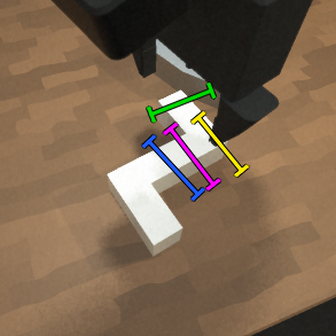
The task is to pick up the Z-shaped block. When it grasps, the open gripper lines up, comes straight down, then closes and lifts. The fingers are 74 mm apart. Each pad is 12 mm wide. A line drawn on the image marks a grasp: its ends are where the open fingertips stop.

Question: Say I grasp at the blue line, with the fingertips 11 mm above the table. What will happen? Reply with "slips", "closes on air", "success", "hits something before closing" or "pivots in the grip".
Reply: success
